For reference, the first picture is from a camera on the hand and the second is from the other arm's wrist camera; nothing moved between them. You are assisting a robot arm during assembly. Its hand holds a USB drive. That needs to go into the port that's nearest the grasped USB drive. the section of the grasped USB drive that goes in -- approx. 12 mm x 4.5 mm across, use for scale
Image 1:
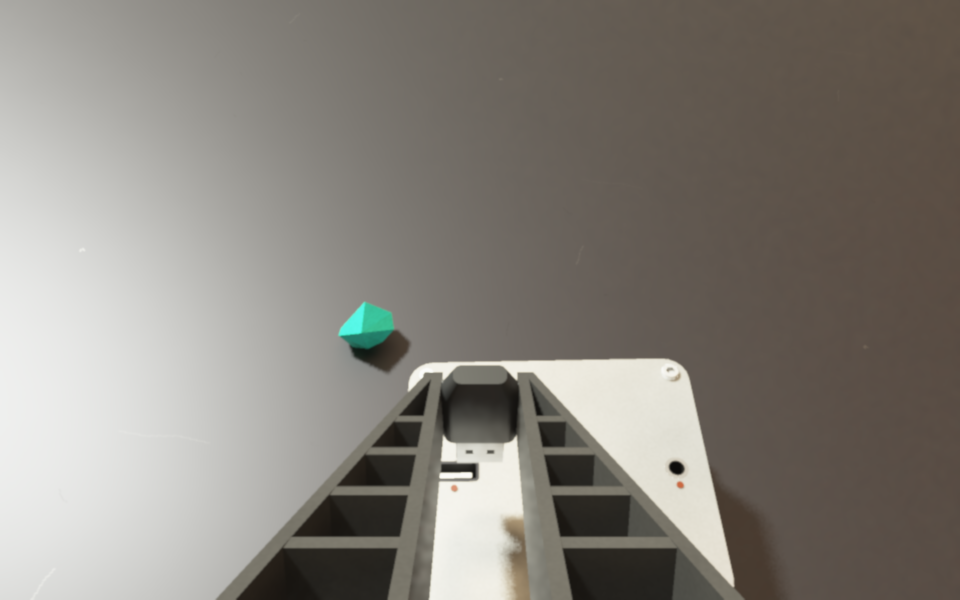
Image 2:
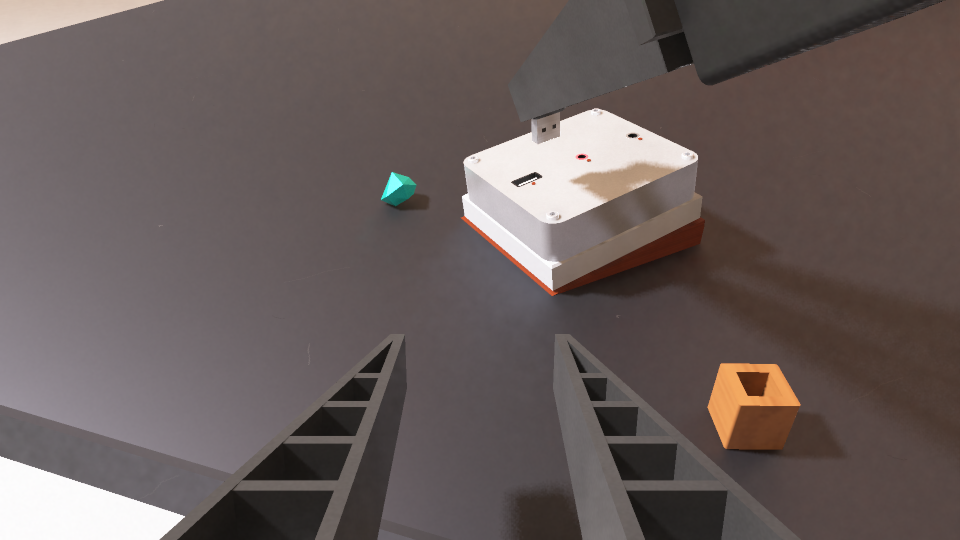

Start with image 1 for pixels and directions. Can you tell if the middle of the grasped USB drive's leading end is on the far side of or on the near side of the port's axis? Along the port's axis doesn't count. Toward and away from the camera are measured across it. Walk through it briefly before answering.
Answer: Image 1: tip at (479, 454), port at (454, 471)
Image 2: tip at (546, 138), port at (526, 179)
Let g be the gap along the axis, d the offset away from image 1's camera, and s the offset to the right in image 1
s ≈ 7.2 mm
In image 1 it looks 3.2 mm out along the axis: 0.46 g + 0.89 d - 0.03 s = 3.2
In image 2 it looks 16.6 mm out along the axis: 0.87 g + 0.4 d + 0.31 s = 16.6
Solving: g = 19.3 mm, d = -6.2 mm
Answer: Near side

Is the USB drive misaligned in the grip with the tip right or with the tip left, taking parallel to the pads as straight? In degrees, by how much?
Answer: 0°

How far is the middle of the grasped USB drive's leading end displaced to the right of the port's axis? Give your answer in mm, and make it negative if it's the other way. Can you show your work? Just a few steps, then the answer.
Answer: Tip at (479, 454), port at (454, 471)
Gap along the axis ≈ 19.5 mm
Pushed straight in, it lands at (482, 489)
Its miss has a component of 25.8 px right
Scale that way ≈ 3.58 px/mm
Offset = 25.8 / 3.58 = 7.2 mm
Answer: 7.2

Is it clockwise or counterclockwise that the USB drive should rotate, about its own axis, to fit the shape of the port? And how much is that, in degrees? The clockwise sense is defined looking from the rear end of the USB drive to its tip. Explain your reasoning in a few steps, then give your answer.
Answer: Across its tip, its midline runs from (456, 454) to (503, 454)
Matched to the port, that would run from (456, 454) to (503, 454)
So it's rolled about 0°
Answer: 0°

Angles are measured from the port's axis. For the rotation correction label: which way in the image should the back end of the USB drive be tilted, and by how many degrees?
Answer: Left, 2°

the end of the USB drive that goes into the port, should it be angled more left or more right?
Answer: right
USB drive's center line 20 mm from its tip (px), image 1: (479, 413)
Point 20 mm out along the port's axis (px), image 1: (450, 435)
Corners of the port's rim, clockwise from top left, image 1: (433, 463), (476, 463), (476, 478), (432, 479)
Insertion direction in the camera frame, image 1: [0.03, 0.65, 0.76]
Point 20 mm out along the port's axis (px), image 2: (523, 139)
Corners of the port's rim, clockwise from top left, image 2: (512, 182), (535, 172), (541, 176), (518, 186)
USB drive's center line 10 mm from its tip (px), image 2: (545, 117)
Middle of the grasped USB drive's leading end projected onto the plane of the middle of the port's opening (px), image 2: (548, 178)

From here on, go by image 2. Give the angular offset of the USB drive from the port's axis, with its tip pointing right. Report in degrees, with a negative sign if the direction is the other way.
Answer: -2
